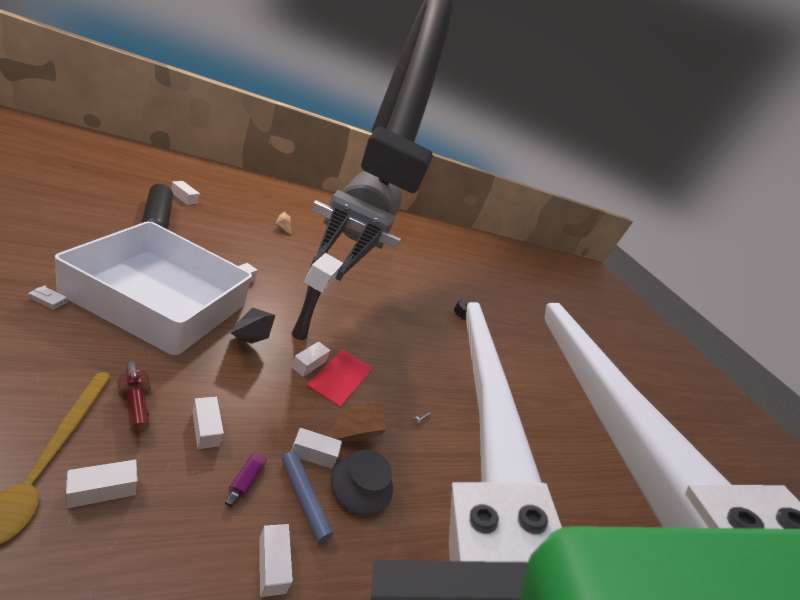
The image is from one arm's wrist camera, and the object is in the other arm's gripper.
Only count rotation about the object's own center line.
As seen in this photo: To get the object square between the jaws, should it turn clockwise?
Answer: No
